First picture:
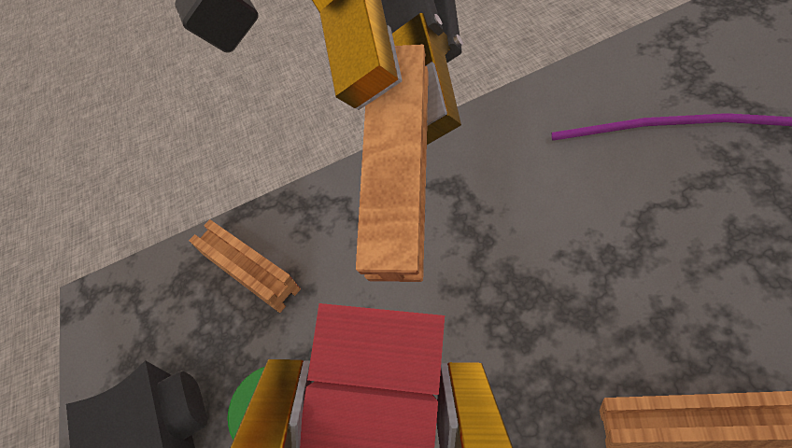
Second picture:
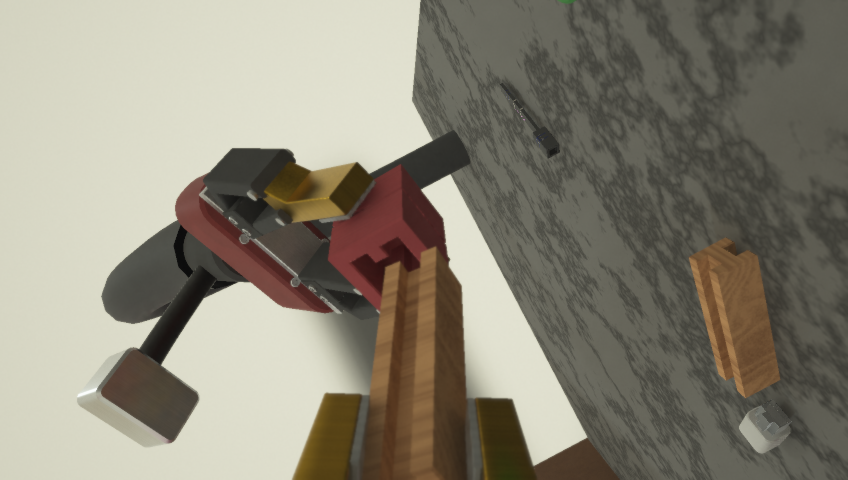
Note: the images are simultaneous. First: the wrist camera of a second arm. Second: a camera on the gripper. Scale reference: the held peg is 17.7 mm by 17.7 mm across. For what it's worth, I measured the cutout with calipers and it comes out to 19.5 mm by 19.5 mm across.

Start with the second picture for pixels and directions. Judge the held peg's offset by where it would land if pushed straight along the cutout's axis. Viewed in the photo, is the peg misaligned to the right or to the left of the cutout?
Right
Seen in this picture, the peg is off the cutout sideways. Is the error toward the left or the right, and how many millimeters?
Toward the right, 11.1 mm
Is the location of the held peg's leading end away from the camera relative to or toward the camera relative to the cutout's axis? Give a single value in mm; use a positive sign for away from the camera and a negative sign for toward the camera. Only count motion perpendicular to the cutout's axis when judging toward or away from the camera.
-8.9
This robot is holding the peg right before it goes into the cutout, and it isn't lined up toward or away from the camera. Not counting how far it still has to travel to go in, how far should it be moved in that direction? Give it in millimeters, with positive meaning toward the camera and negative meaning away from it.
-8.9 mm
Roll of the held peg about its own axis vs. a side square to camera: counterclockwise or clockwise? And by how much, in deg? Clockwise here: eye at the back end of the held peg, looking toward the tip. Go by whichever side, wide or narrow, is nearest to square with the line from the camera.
Counterclockwise, 30 degrees
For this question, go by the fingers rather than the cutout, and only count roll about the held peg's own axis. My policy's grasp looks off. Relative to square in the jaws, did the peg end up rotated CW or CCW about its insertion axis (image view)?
CCW
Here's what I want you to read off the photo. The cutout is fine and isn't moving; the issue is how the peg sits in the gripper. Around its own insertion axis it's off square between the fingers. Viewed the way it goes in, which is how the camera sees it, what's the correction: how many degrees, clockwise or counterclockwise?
30 degrees clockwise
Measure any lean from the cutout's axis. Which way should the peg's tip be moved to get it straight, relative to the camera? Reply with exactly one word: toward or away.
toward
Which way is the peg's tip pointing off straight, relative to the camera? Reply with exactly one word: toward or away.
away
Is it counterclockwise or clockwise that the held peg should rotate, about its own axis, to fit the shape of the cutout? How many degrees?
Counterclockwise, 4 degrees
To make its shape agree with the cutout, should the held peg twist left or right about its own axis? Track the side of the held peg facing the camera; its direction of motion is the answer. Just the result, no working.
Left
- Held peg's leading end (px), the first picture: [390, 277]
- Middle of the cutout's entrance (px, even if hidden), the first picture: [386, 318]
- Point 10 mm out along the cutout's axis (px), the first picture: [391, 281]
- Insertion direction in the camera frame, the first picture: [-0.11, 0.95, -0.30]
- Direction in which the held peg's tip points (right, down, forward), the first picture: [-0.04, 0.96, -0.26]
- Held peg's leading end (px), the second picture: [424, 275]
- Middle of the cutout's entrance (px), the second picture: [390, 268]
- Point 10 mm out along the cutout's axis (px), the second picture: [390, 288]
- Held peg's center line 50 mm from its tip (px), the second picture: [418, 408]
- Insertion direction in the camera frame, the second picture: [-0.05, -0.62, 0.78]
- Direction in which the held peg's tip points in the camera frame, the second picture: [0.03, -0.59, 0.80]
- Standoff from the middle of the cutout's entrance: 14.0 mm
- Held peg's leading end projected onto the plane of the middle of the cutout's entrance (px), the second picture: [422, 247]
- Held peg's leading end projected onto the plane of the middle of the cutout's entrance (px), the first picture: [385, 324]
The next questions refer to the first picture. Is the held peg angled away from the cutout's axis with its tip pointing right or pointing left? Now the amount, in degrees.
Right, 4 degrees
